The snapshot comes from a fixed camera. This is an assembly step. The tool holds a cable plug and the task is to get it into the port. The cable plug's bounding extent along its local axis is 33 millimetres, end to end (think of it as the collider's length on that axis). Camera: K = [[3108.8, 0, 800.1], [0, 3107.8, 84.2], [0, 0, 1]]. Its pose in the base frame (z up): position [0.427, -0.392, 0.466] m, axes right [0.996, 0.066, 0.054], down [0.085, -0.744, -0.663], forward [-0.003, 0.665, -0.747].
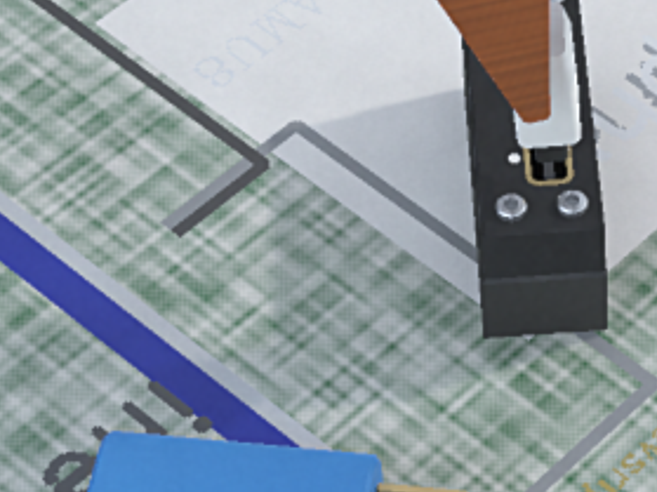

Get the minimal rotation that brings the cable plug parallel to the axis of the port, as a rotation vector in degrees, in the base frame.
[-6, 3, 0]
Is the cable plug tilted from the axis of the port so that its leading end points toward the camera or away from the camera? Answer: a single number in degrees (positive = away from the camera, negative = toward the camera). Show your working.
Leading end at x=550, y=138
10 mm back along its center line: x=547, y=106
If it were straight, that would be at x=550, y=102
The difference has a component of 4.5 px toward the camera
At about 4.25 px/mm, that's 4.5 / 4.25 = 1.1 mm
Its top leans asin(1.1 / 10) = 6° that way, so its leading end points away from the camera
So: 6
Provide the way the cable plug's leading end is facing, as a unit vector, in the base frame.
[0.05, 0.11, -0.99]
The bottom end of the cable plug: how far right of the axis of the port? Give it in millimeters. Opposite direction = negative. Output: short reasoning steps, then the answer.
Leading end at x=550, y=138, port at x=547, y=157
Gap along the axis ≈ 10.0 mm
Pushed straight in, it lands at x=551, y=174
Its miss has a component of 3.3 px right
Scale that way ≈ 5.51 px/mm
Offset = 3.3 / 5.51 = 0.6 mm
So: 0.6
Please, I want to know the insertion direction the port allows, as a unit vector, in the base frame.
[0.00, 0.00, -1.00]
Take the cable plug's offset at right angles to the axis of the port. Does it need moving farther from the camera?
Yes.
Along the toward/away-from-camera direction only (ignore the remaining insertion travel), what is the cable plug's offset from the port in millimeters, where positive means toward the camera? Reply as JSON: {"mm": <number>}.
{"mm": 4.1}
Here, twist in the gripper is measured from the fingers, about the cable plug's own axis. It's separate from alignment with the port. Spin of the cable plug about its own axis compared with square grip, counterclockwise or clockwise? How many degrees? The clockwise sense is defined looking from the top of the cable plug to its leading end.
2° clockwise
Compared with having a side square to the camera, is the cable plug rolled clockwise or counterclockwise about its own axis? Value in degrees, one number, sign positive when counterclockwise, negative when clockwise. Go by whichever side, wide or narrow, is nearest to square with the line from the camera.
-3
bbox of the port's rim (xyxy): [527, 133, 568, 181]
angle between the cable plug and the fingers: 21°
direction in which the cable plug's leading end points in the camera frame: [0.00, 0.58, 0.82]
